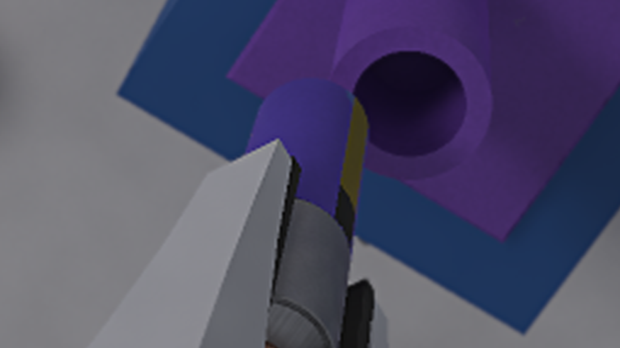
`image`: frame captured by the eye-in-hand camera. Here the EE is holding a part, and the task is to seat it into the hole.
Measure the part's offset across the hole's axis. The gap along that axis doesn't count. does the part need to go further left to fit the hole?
no
